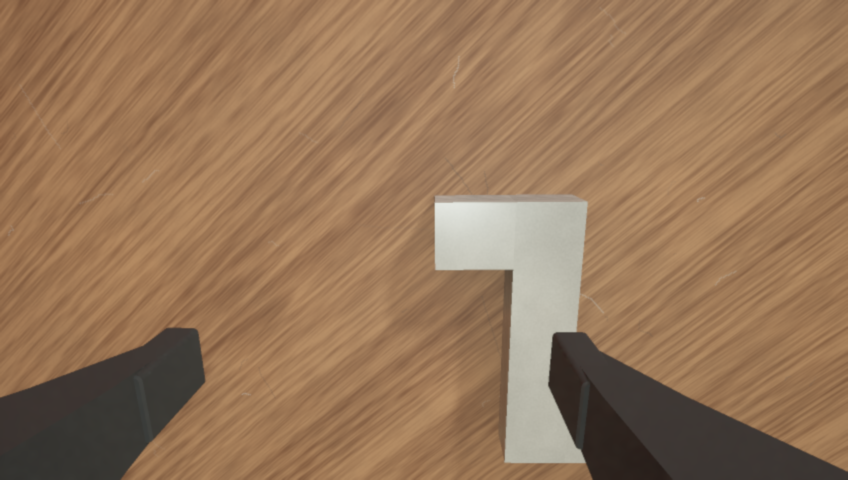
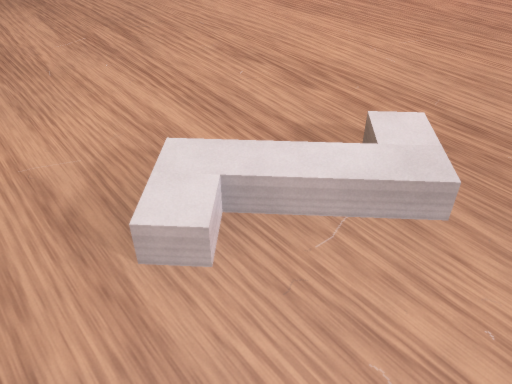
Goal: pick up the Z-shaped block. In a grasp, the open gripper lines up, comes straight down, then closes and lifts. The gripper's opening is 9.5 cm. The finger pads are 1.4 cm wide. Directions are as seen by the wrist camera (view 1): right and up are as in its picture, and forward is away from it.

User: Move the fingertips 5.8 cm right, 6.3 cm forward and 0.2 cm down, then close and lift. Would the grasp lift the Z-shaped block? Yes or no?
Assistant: No

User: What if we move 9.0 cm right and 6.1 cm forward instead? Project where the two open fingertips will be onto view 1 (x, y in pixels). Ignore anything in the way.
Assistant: (493, 315) and (722, 318)

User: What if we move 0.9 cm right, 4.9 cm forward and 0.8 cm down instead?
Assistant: (290, 342) and (534, 345)

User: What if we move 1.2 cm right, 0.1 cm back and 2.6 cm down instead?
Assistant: (245, 453) and (595, 459)

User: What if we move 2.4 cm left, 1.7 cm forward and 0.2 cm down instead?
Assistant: (157, 345) and (457, 349)
